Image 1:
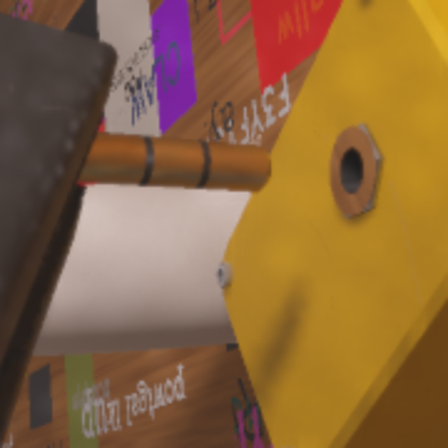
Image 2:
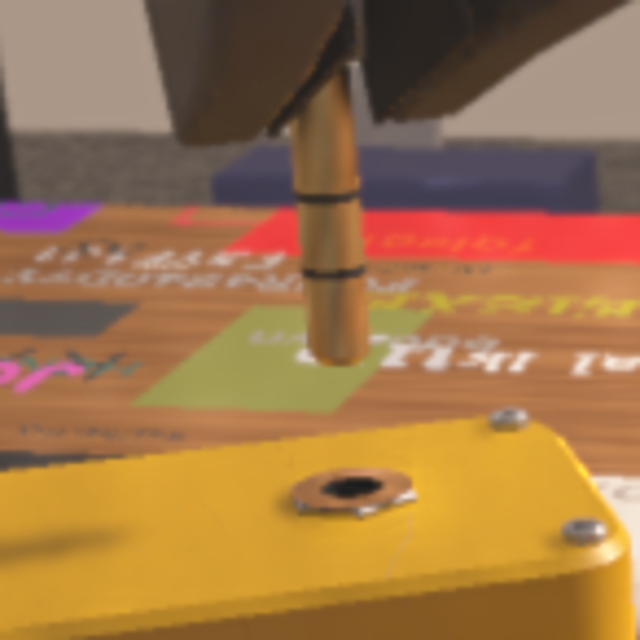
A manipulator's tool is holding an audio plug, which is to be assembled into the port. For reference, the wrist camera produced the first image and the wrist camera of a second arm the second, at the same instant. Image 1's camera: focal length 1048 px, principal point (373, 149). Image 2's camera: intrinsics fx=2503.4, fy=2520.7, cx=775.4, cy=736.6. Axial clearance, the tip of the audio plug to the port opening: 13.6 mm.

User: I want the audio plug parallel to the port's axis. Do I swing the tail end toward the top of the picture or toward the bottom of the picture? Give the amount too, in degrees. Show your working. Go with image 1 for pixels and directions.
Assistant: Tip at (264, 169)
20 mm back along its center line: (117, 159)
If it were straight, that would be at (118, 165)
The difference has a component of 6.7 px toward the top of the picture
At about 8.1 px/mm, that's 6.7 / 8.1 = 0.8 mm
Its tail end leans asin(0.8 / 20) = 2° that way, so its tip points toward the bottom of the picture
=> down, 2°
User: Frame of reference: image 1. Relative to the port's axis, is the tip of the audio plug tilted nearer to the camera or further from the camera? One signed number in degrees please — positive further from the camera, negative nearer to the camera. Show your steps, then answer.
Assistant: Tip at (264, 169)
20 mm back along its center line: (117, 159)
If it were straight, that would be at (118, 165)
The difference has a component of 0.5 px further from the camera
At about 2.61 px/mm, that's 0.5 / 2.61 = 0.2 mm
Its tail end leans asin(0.2 / 20) = 1° that way, so its tip points nearer to the camera
=> -1
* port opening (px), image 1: (351, 170)
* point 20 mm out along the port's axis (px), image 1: (220, 167)
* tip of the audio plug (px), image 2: (340, 361)
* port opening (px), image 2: (352, 487)
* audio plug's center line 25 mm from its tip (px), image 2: (320, 111)
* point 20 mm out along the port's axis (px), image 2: (334, 300)
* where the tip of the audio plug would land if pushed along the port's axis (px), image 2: (352, 488)
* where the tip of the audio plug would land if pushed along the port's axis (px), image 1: (352, 171)
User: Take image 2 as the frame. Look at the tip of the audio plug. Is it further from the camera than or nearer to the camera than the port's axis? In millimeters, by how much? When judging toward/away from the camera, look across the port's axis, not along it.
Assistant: nearer, 0.1 mm
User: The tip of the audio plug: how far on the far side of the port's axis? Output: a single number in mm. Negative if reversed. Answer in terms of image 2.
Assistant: -0.1
